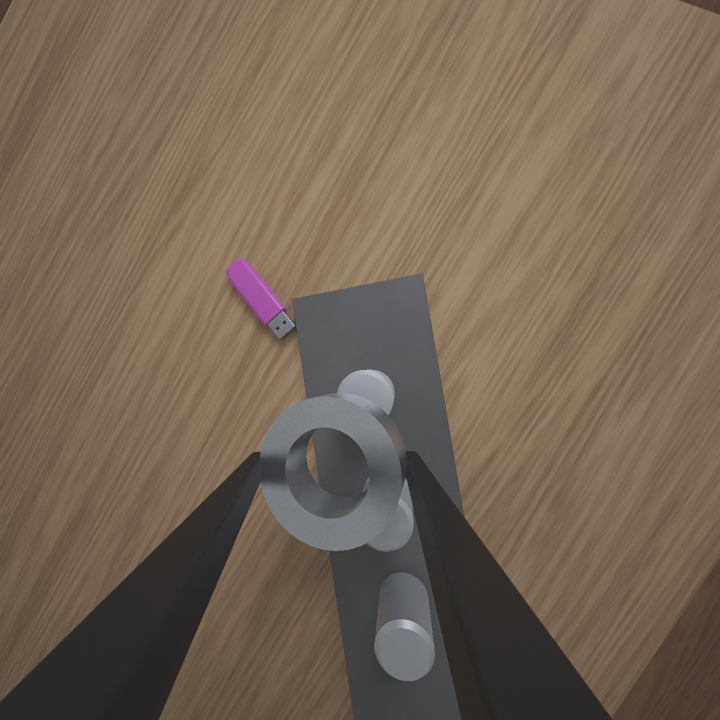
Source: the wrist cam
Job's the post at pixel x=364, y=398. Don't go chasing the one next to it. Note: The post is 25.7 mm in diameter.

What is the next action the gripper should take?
Swing the held workpiece's rear end 7° to the right, pivoting on its leading end. Shift the held workpiece 7 mm to the right and 22 mm toward the top of the picture. Then push it straight on.
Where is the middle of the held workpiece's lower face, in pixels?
(341, 457)
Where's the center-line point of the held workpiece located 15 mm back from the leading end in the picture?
(328, 470)
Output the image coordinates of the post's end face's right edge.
(388, 399)
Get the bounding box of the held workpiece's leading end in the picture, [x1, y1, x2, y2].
[283, 393, 407, 524]
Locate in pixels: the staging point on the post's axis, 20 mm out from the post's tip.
(357, 404)
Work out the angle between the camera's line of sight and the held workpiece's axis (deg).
24°
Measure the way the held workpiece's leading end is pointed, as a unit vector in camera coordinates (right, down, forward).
[0.25, 0.03, 0.97]
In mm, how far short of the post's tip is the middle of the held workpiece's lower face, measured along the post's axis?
Can't tell exactly when looking along the axis: about 9 to 23 mm. A look from the side would settle it.
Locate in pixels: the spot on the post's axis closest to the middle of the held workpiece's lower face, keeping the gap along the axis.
(359, 402)
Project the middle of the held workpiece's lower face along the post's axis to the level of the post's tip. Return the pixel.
(348, 447)
